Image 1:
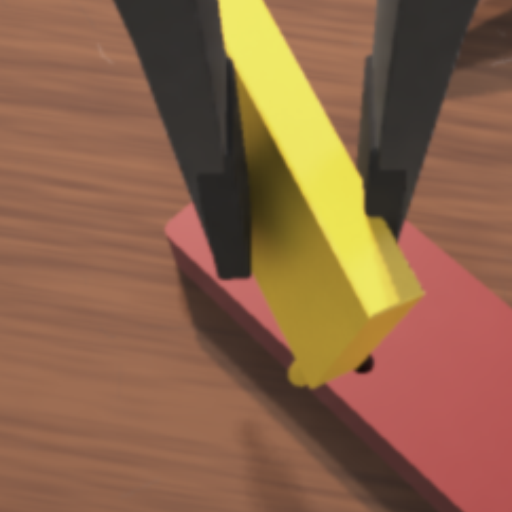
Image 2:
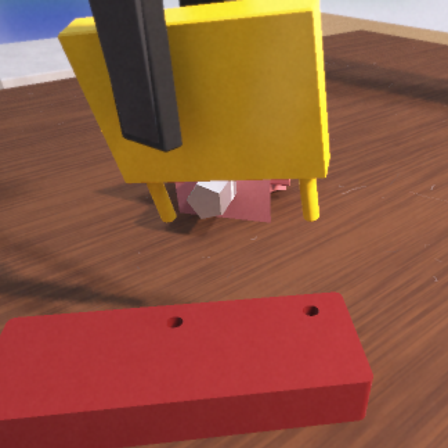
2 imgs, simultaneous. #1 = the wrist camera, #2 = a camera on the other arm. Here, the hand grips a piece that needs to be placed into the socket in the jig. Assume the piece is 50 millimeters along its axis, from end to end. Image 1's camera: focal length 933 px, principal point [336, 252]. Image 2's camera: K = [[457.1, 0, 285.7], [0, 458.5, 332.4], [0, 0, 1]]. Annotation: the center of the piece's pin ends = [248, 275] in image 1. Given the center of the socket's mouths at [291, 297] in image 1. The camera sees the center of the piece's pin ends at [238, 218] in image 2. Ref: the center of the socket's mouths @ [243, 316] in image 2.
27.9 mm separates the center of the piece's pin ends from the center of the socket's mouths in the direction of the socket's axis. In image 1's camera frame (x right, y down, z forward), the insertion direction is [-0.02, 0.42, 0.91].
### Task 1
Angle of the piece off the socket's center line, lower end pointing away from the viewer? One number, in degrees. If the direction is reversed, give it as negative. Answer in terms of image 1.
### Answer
+2.2
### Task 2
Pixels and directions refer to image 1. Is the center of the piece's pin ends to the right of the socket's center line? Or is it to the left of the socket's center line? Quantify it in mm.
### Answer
8.0 mm left
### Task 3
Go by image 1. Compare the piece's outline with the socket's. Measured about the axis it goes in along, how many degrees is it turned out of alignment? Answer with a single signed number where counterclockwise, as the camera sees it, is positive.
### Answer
-18.2 degrees
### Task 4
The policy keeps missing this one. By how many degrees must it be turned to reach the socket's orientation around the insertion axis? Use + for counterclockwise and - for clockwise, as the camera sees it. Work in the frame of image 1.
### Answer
18.2°
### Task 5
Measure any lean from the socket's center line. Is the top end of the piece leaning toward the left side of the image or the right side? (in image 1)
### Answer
Right side
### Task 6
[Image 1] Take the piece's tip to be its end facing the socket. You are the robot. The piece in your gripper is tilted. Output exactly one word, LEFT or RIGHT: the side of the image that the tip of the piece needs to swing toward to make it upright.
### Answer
RIGHT
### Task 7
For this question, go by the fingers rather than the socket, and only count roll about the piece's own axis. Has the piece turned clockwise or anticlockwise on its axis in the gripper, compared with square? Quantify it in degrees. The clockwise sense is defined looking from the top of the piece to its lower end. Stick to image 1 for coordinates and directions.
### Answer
26.2° anticlockwise
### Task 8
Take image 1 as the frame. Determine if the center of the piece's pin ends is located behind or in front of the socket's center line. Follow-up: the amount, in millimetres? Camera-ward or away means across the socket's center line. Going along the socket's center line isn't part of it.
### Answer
5.8 mm in front
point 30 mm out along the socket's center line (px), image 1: [287, 238]
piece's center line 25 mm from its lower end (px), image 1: [274, 217]
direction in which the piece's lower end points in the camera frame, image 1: [-0.25, 0.40, 0.88]
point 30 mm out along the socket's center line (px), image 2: [238, 228]
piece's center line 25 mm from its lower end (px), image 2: [215, 134]
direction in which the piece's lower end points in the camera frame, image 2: [0.14, 0.61, 0.78]
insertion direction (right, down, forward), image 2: [-0.01, 0.75, 0.67]
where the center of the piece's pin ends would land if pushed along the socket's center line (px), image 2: [243, 296]
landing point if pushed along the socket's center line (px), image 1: [257, 327]
